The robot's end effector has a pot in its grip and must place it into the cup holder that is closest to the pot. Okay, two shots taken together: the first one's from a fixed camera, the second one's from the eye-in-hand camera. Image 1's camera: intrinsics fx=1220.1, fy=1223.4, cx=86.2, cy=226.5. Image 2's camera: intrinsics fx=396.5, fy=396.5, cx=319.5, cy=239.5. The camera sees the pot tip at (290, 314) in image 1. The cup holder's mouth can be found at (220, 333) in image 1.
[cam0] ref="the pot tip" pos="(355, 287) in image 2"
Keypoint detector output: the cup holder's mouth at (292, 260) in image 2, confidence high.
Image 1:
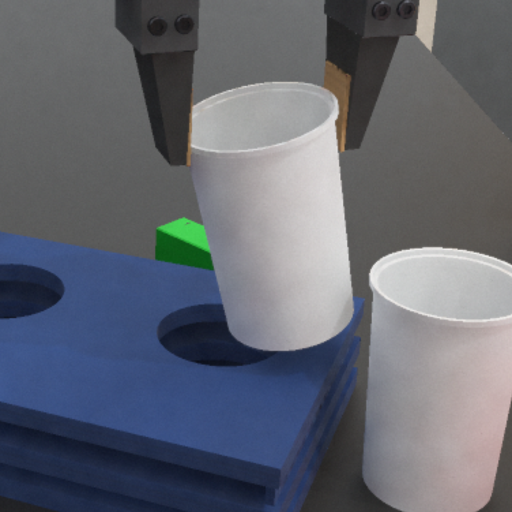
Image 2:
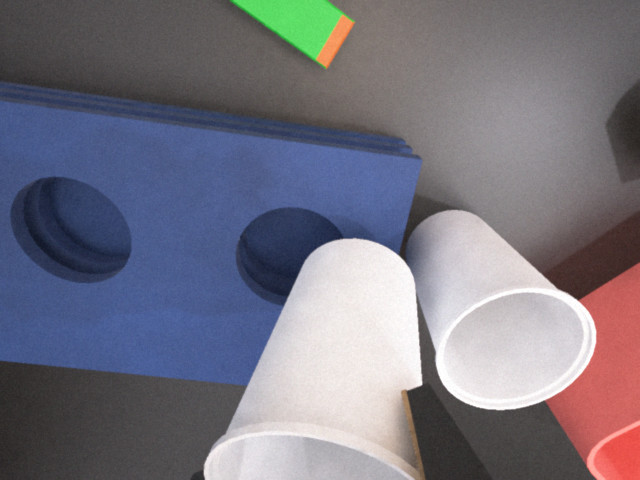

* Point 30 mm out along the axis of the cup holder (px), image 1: (223, 257)
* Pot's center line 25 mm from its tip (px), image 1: (279, 251)
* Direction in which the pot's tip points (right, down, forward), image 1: [0.22, 0.86, 0.45]
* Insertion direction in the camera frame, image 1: [0.01, 0.91, 0.41]
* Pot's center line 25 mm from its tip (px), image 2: (346, 336)
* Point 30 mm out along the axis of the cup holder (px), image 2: (286, 303)
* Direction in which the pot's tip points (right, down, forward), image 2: [0.19, -0.52, 0.83]
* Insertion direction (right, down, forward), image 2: [0.00, -0.43, 0.90]
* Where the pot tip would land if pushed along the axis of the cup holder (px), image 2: (353, 269)
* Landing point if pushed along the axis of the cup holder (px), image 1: (287, 348)
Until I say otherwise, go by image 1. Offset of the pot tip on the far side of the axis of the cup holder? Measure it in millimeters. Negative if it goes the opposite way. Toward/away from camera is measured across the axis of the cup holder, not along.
-7
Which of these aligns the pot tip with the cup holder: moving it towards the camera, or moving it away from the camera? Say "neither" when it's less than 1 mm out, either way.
Away
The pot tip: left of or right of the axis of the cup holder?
Right
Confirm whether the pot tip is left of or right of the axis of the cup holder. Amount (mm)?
24 mm right
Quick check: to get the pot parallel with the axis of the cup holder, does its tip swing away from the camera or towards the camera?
Towards
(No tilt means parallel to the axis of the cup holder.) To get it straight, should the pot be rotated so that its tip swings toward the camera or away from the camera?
Toward the camera
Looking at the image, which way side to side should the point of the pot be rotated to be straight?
Left
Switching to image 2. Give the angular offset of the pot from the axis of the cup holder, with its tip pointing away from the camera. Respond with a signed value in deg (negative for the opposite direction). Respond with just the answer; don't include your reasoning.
-6
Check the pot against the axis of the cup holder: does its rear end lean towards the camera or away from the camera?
Away
